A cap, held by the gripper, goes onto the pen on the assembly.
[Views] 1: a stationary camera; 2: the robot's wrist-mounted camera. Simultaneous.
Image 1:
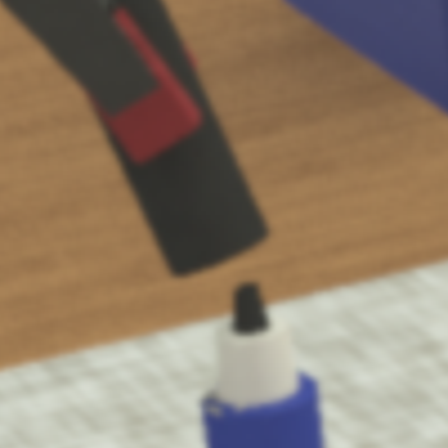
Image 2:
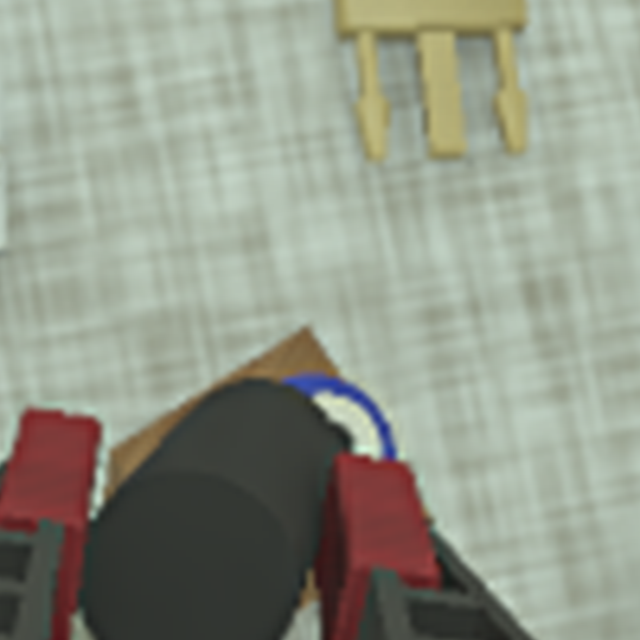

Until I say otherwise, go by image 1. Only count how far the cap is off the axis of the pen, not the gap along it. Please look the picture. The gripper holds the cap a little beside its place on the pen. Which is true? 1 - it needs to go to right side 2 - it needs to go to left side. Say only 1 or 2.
1

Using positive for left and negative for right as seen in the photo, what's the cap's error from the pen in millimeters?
+3.1 mm

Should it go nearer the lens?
Yes

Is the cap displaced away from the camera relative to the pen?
Yes

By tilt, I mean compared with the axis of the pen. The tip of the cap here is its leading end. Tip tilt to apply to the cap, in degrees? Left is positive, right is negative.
+17.3°

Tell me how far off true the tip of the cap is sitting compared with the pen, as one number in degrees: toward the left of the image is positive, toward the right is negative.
-17.3°

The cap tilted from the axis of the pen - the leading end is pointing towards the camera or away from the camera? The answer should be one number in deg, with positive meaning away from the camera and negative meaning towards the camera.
-10.5
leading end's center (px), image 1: [221, 255]
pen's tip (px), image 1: [246, 286]
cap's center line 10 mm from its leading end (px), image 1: [194, 196]
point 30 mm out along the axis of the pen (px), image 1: [224, 100]
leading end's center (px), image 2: [258, 462]
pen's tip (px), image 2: [335, 442]
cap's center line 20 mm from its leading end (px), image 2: [230, 508]
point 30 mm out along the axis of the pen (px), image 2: [386, 405]
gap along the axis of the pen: 2.8 mm
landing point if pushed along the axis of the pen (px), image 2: [255, 464]
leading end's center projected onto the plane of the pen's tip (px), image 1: [223, 272]

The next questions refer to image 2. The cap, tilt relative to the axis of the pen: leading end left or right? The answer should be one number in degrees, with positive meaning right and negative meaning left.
11.9

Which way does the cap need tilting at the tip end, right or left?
Left

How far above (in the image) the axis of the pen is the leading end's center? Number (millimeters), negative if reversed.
-2.2

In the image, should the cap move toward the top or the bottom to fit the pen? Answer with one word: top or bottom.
top
